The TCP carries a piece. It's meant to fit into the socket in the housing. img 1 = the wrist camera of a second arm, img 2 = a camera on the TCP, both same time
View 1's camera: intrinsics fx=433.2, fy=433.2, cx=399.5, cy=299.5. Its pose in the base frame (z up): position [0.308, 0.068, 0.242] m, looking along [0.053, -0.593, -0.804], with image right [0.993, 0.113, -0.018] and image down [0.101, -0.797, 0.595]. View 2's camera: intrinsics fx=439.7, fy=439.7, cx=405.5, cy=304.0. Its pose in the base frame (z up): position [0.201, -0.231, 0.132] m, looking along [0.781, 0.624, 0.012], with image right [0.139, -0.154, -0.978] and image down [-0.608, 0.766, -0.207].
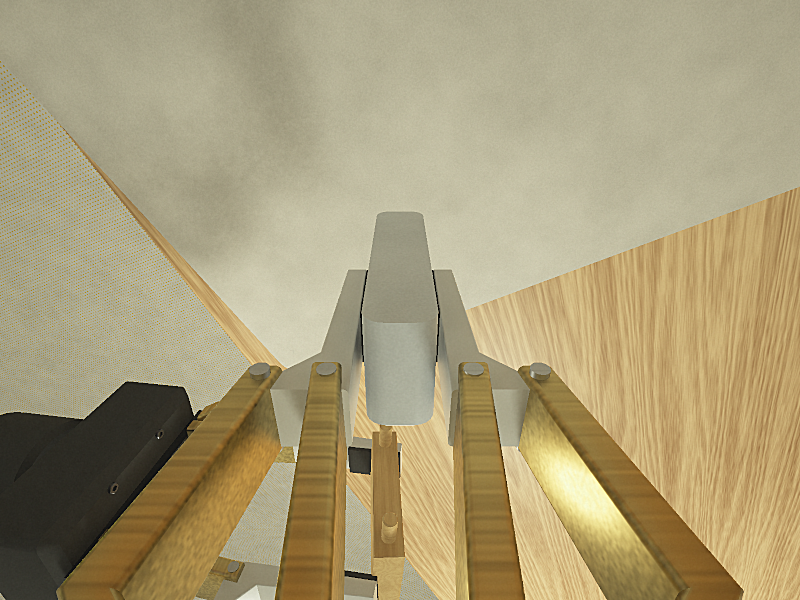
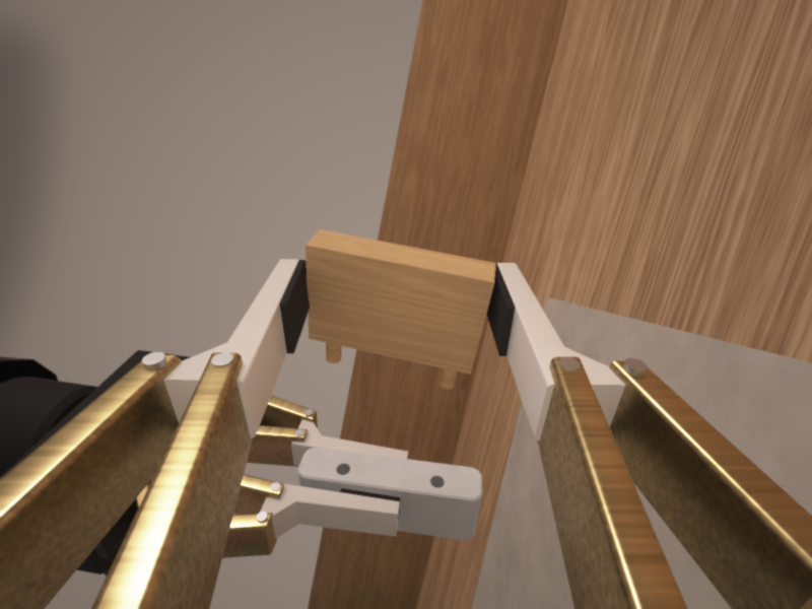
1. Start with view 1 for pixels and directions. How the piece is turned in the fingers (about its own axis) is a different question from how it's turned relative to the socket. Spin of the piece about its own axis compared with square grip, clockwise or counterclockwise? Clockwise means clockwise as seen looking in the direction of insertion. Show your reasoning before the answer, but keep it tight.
Across its leading end, its midline runs from (381, 467) to (394, 466)
Square in the fingers, that would run from (381, 465) to (394, 468)
So it's rolled about 12° clockwise
Answer: Clockwise
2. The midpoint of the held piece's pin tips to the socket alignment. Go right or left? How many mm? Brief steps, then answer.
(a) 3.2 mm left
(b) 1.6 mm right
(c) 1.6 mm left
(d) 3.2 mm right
Leading end at (388, 466), socket at (394, 335)
Gap along the axis ≈ 66.9 mm
Pushed straight in, it lands at (385, 335)
Its miss has a component of 8.9 px left
Scale that way ≈ 2.79 px/mm
Offset = 8.9 / 2.79 = 3.2 mm
Answer: d
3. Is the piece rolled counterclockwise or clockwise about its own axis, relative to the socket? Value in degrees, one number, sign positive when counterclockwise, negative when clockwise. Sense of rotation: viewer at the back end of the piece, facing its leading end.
-4
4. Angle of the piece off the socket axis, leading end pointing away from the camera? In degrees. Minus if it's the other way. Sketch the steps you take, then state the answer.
Leading end at (388, 466)
50 mm back along its center line: (383, 530)
If it were straight, that would be at (389, 539)
The difference has a component of 8.8 px away from the camera
At about 1.94 px/mm, that's 8.8 / 1.94 = 4.5 mm
Its back end leans asin(4.5 / 50) = 5° that way, so its leading end points toward the camera
Answer: -5
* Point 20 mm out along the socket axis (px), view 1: (394, 380)
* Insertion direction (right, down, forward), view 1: [0.00, -0.88, -0.47]
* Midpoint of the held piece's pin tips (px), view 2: (388, 371)
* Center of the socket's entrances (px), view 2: (389, 475)
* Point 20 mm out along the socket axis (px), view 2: (390, 446)
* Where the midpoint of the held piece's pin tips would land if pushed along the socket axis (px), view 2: (388, 480)
